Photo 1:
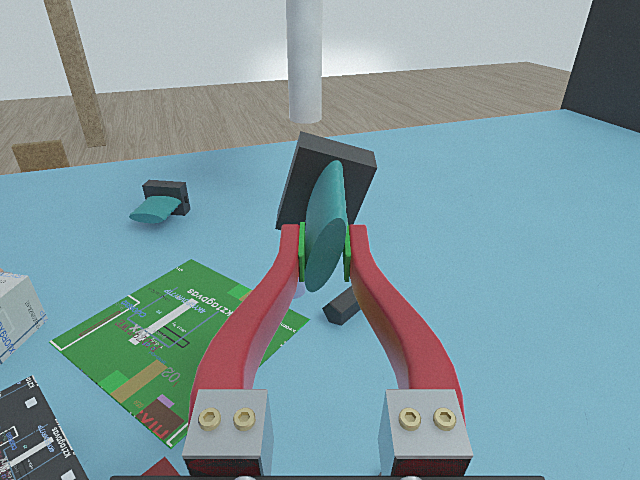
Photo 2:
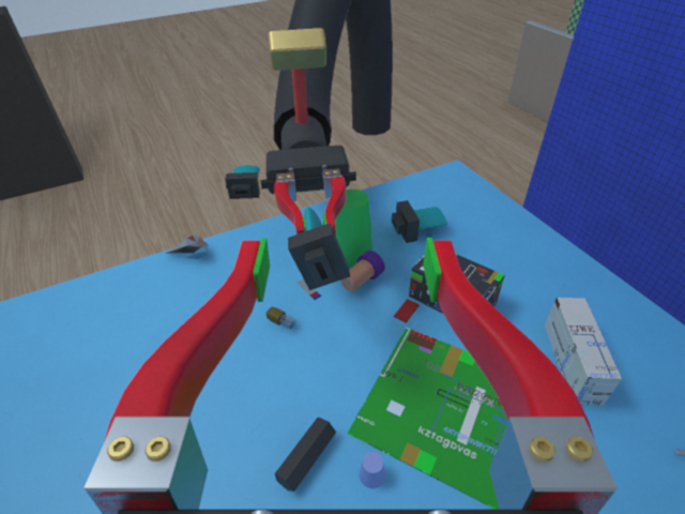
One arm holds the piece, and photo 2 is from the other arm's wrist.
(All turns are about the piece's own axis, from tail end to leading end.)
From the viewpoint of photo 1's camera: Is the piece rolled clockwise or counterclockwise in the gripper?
Clockwise

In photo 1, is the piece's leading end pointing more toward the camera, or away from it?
Away

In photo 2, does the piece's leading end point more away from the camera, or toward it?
Toward

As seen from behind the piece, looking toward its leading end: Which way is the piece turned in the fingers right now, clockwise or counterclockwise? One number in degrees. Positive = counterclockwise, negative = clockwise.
-16.6
